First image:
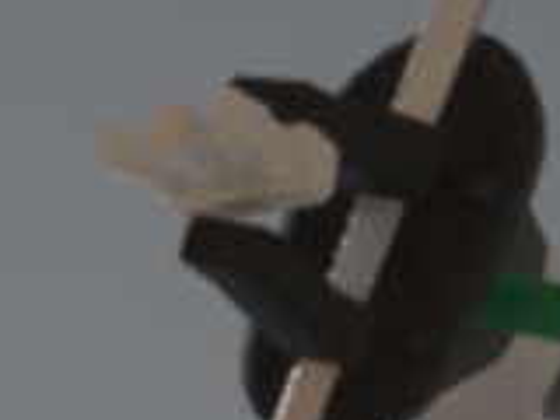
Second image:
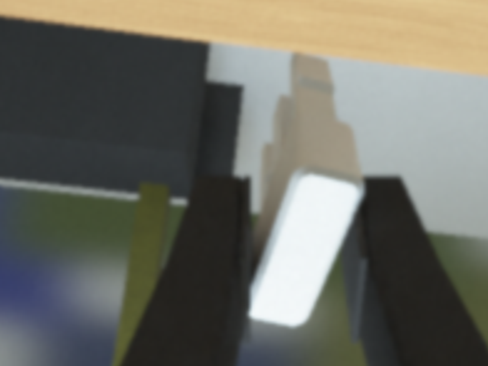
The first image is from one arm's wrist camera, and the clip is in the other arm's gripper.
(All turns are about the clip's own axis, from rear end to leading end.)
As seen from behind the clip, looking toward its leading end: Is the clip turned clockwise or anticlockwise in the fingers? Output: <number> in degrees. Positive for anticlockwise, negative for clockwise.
-15.8
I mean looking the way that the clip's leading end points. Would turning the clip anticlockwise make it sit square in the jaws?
Yes
